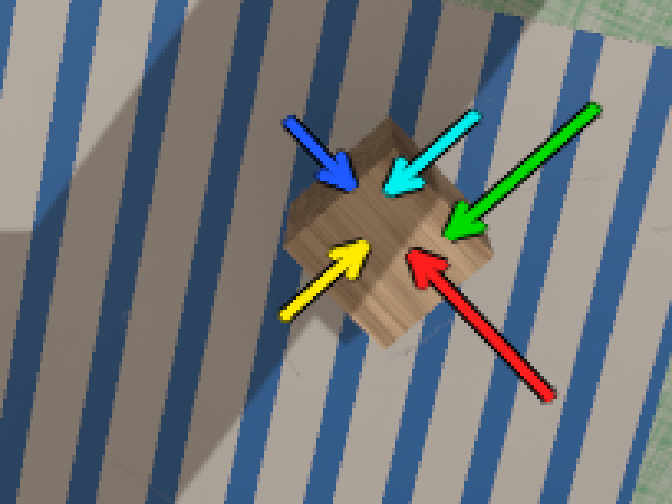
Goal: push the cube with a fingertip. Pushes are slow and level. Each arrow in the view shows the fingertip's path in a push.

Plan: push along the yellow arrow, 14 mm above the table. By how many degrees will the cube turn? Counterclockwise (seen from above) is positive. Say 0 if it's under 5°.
0
